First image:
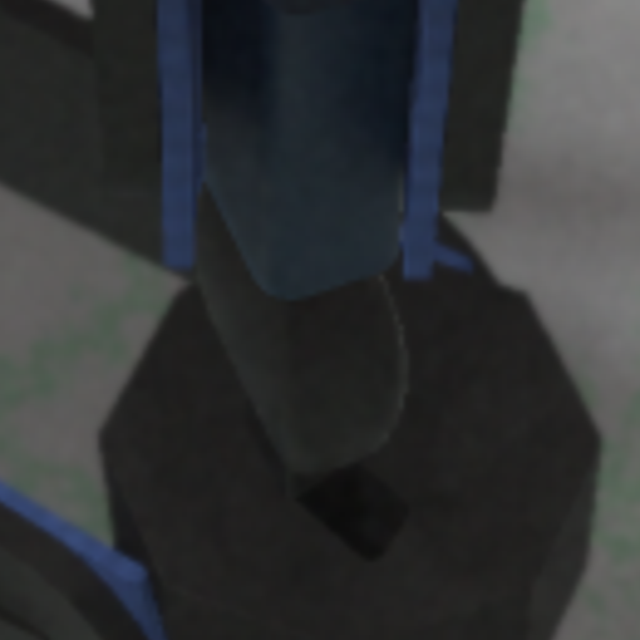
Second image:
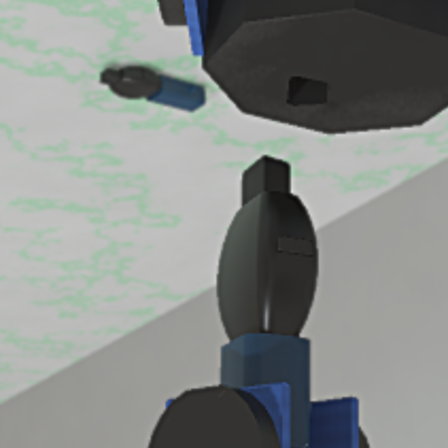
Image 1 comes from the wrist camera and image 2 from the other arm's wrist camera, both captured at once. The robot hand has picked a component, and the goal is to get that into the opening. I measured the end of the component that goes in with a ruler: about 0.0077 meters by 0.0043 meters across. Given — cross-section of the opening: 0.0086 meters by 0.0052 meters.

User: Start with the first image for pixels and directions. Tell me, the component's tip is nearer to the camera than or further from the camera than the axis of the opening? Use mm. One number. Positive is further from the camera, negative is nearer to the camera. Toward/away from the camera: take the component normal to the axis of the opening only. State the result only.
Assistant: -3

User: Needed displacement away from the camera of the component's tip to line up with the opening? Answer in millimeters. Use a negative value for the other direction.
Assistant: 3

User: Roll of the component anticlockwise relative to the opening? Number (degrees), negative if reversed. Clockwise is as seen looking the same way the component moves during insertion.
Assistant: -20.8

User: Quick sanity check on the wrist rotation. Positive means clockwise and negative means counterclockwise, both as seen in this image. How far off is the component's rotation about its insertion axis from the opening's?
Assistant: 20.8°

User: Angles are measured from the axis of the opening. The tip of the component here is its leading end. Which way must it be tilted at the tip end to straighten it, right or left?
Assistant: right

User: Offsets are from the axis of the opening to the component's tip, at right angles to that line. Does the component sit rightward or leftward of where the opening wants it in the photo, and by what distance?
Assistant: Leftward, 4 mm

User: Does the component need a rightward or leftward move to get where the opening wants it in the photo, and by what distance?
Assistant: Rightward, 4 mm
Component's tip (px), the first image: [293, 447]
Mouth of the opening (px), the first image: [354, 503]
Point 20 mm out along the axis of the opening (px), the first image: [352, 316]
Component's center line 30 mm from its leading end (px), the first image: [304, 121]
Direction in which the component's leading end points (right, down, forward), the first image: [-0.05, 0.39, 0.92]
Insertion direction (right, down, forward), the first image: [0.00, 0.40, 0.92]
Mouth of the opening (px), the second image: [308, 92]
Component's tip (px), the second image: [267, 166]
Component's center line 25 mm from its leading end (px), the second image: [265, 361]
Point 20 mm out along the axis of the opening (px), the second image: [303, 240]
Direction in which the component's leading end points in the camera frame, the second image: [-0.01, -0.98, 0.19]
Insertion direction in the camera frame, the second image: [0.02, -0.97, 0.23]
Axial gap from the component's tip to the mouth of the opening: 11 mm
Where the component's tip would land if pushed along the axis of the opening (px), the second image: [271, 87]
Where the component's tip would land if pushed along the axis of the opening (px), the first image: [297, 542]
